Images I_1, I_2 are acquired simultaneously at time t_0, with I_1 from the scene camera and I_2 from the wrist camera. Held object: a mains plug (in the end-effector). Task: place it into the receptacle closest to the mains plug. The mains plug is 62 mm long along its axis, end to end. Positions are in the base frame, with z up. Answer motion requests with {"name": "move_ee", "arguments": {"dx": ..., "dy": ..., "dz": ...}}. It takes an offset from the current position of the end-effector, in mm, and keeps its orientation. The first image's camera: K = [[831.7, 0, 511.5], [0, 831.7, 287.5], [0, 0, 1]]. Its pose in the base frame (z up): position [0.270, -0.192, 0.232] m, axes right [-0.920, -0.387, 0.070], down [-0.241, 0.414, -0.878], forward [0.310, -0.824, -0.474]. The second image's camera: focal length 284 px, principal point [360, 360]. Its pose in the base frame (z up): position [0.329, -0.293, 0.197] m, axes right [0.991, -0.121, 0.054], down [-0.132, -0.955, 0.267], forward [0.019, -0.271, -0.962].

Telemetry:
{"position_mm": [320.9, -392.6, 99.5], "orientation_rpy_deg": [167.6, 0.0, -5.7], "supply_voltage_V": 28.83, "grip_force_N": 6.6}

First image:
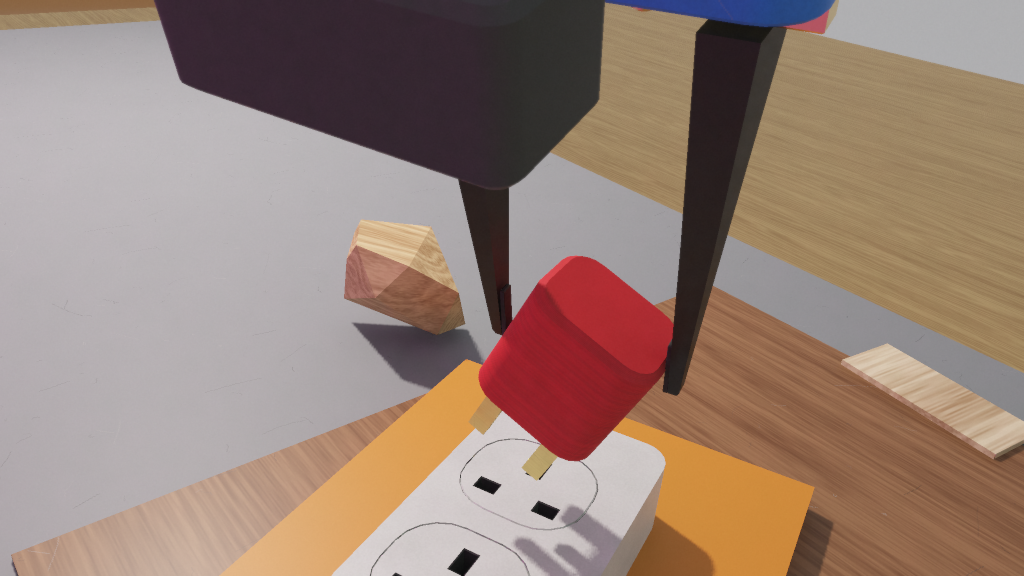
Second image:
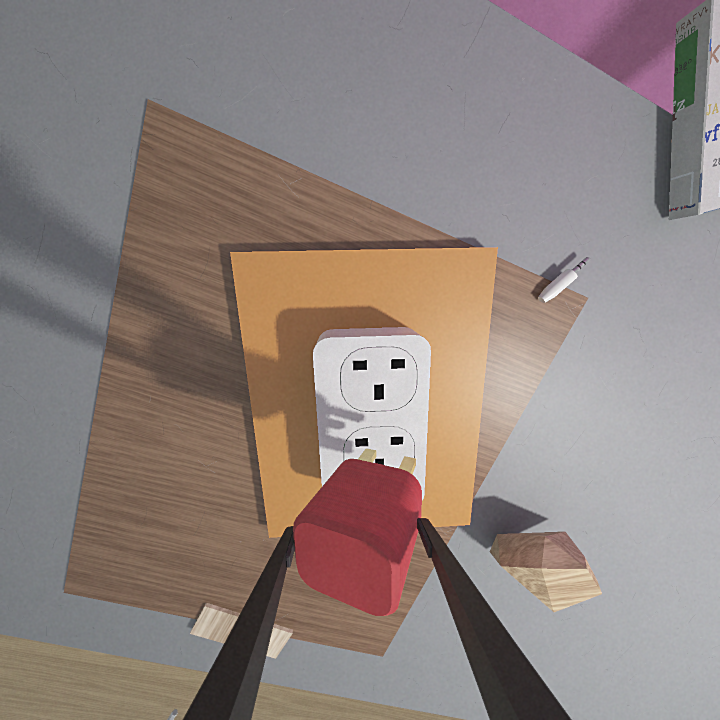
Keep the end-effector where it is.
{"name": "move_ee", "arguments": {"dx": 0.0, "dy": 0.0, "dz": 0.0}}

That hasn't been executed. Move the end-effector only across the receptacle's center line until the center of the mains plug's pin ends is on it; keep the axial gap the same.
{"name": "move_ee", "arguments": {"dx": -3.7, "dy": -4.4, "dz": 0.0}}

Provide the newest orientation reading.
[167.6, 0.0, -5.7]
